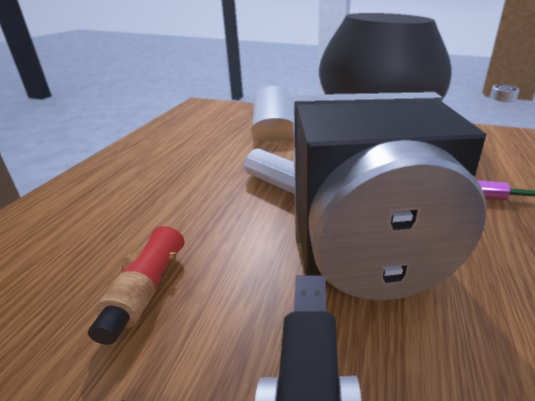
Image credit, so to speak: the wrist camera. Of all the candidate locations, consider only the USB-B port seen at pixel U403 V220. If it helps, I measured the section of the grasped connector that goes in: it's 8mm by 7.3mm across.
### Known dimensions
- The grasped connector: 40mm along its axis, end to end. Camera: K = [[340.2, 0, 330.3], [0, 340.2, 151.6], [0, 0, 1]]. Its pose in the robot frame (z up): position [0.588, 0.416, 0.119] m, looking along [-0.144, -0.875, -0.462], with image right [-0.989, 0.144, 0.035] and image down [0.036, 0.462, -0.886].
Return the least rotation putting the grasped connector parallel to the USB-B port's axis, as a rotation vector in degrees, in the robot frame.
[4, 0, 8]
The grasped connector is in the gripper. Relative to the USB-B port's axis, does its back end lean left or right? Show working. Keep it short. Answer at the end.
Leading end at [310, 283]
20 mm back along its center line: [309, 359]
If it were straight, that would be at [321, 354]
The difference has a component of 13.7 px left
At about 4.45 px/mm, that's 13.7 / 4.45 = 3.1 mm
Its back end leans asin(3.1 / 20) = 9° that way, so its leading end points right
Answer: Left
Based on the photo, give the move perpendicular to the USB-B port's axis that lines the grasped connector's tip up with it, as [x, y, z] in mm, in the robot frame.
[-31.6, -1.0, 7.3]
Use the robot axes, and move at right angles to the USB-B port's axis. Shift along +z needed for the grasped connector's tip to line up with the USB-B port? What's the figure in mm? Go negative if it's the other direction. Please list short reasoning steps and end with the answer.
Move right ≈ 32.3 mm, along [-0.95, -0.03, 0.32]
Move farther from the camera ≈ 3.3 mm, along [-0.32, -0.01, -0.95]
z: 32.3 × 0.32 + 3.3 × -0.95 = 7.2 mm
Answer: 7.2
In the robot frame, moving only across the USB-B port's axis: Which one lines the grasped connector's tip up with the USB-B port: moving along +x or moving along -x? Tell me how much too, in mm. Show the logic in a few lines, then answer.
Move right ≈ 32.3 mm, along [-0.95, -0.03, 0.32]
Move farther from the camera ≈ 3.3 mm, along [-0.32, -0.01, -0.95]
x: 32.3 × -0.95 + 3.3 × -0.32 = -31.7 mm
Answer: 31.7 mm -x
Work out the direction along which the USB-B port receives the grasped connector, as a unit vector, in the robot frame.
[0.03, -1.00, 0.00]
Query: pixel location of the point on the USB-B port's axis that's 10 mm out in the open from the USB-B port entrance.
[416, 241]
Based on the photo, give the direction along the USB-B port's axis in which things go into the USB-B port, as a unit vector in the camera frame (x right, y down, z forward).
[-0.18, -0.46, 0.87]
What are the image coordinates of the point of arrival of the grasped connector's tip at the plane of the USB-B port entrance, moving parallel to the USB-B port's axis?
[304, 247]
